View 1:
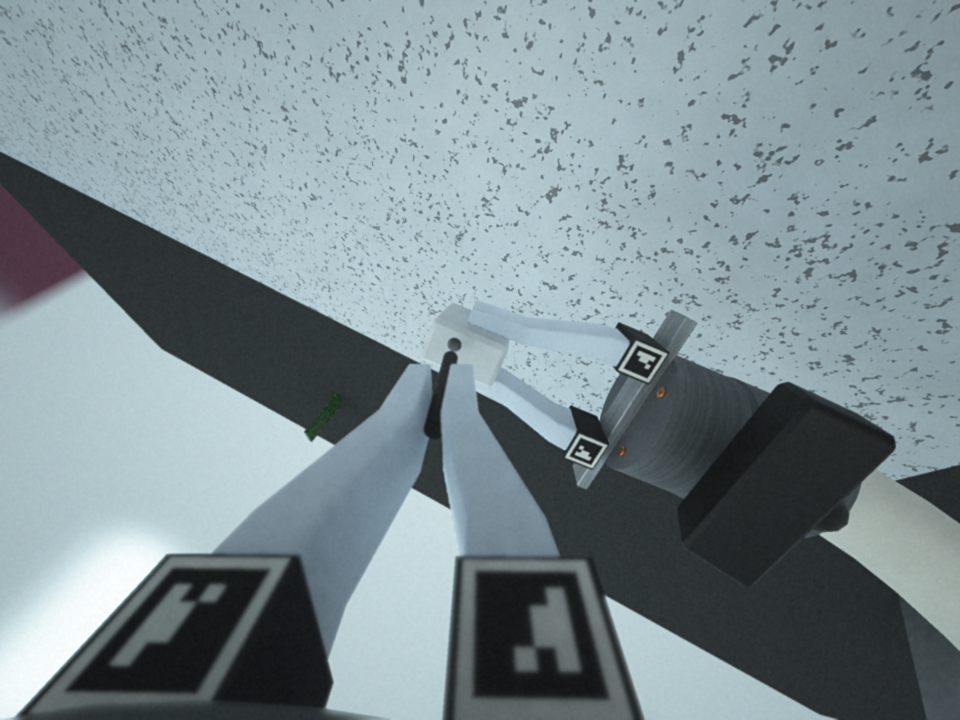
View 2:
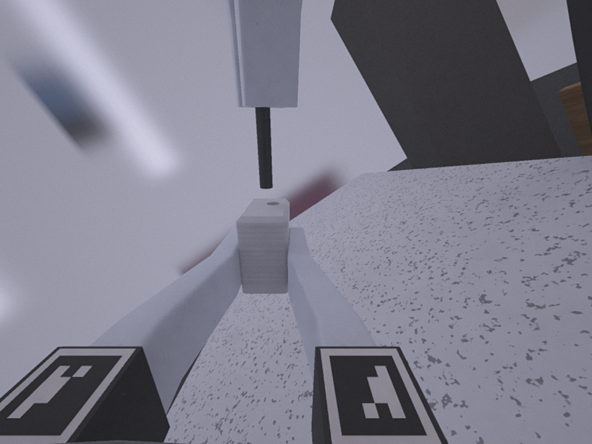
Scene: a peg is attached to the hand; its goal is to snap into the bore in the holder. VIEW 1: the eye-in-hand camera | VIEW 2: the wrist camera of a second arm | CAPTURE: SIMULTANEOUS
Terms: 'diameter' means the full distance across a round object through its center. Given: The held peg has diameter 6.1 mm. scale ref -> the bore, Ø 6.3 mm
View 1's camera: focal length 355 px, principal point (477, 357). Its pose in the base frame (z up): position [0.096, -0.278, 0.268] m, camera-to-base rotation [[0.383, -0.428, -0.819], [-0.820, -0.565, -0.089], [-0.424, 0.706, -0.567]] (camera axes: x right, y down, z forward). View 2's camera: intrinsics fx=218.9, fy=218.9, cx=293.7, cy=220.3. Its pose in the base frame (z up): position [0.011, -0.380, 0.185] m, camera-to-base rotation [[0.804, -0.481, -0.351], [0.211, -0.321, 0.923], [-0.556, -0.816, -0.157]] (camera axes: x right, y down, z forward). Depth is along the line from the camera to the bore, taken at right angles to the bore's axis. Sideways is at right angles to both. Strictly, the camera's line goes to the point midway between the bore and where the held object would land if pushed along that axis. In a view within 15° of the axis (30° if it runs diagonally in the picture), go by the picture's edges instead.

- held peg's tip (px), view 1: (450, 357)
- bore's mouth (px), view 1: (454, 344)
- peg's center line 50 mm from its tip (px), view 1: (435, 424)
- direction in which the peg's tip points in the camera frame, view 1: [0.01, -0.37, 0.93]
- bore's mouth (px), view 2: (273, 203)
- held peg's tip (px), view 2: (266, 187)
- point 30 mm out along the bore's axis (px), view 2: (271, 138)
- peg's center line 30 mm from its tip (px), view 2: (263, 116)
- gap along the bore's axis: 8 mm
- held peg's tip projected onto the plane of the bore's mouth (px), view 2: (267, 204)
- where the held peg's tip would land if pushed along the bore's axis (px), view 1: (454, 351)
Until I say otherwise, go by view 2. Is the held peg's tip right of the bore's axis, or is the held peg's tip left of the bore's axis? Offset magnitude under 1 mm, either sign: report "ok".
left
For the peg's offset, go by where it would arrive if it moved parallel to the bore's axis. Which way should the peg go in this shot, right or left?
It should go right.
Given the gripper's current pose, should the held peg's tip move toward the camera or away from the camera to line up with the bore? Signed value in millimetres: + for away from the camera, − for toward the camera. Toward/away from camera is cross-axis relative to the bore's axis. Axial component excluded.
1
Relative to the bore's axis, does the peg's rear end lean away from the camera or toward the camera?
toward
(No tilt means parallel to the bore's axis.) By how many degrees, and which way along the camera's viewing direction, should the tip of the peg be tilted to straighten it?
7° toward the camera
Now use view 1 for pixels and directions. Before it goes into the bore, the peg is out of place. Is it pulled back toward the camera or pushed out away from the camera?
Pushed out
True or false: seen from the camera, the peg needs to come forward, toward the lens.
True
